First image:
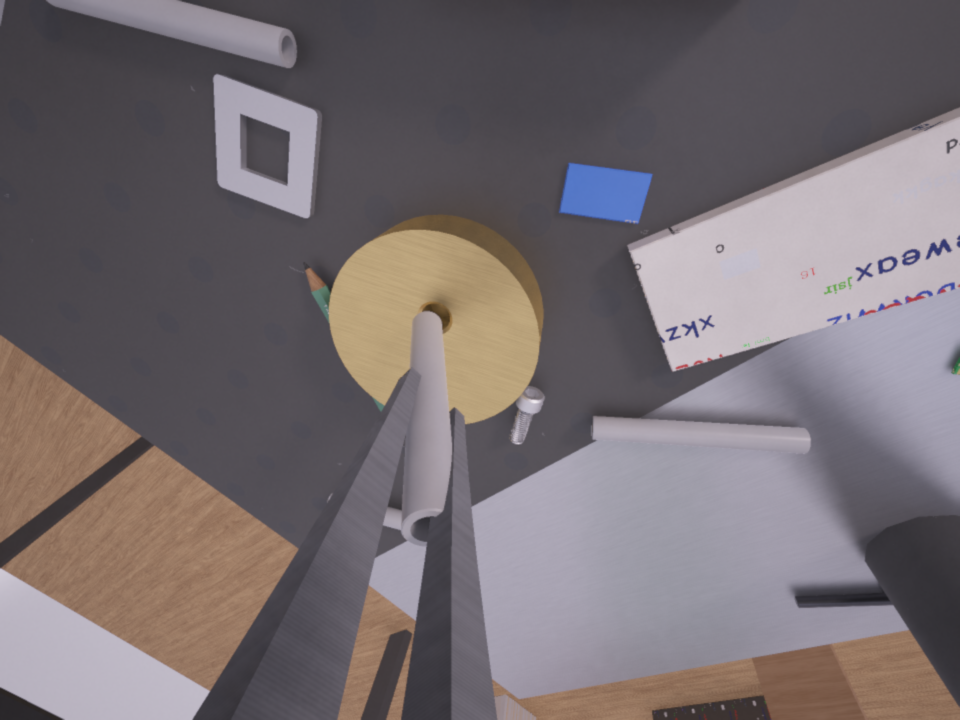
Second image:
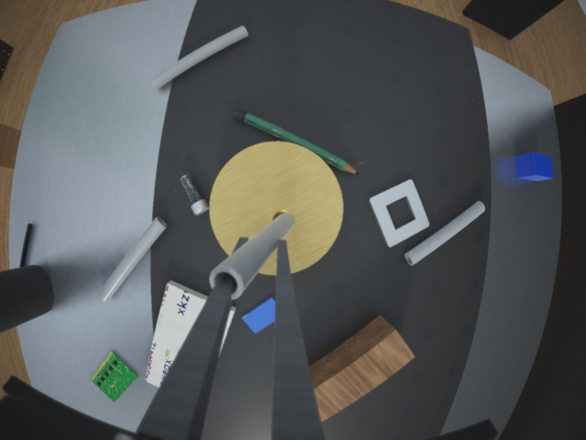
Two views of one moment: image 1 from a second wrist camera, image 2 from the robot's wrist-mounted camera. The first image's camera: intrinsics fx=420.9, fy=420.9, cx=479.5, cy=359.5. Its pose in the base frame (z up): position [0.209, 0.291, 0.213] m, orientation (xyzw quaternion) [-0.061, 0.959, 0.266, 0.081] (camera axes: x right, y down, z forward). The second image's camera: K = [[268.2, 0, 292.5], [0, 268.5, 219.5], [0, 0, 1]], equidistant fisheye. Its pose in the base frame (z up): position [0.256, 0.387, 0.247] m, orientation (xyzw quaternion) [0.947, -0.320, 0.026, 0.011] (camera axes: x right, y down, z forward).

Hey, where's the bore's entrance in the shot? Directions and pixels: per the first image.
(434, 318)
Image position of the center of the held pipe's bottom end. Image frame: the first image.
(426, 325)
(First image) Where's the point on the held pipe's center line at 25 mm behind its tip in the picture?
(427, 351)
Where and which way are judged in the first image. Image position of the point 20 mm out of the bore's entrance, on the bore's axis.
(422, 337)
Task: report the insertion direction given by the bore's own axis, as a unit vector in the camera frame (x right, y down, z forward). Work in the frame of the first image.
[0.19, -0.50, 0.85]
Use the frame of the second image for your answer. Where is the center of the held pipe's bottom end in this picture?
(285, 222)
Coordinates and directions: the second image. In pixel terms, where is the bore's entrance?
(283, 221)
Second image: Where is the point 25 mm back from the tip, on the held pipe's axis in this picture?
(278, 229)
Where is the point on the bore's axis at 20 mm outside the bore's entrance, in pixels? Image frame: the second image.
(284, 221)
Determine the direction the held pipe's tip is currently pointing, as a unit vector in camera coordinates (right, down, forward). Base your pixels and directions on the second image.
[0.17, -0.20, 0.96]
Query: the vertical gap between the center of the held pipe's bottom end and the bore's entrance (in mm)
11
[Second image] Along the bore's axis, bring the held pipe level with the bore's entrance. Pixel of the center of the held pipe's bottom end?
(285, 221)
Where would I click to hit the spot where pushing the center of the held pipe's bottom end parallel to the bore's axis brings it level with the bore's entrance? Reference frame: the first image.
(433, 315)
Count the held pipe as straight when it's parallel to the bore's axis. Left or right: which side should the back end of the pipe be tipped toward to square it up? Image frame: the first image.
Left
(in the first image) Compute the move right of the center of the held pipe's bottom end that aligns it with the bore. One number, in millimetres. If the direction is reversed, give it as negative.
1
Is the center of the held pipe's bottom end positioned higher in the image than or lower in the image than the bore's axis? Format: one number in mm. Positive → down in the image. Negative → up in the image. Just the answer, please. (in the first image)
-1
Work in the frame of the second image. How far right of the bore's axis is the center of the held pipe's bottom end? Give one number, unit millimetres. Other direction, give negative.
1
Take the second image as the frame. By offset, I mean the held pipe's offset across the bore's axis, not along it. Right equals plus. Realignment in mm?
-1 mm
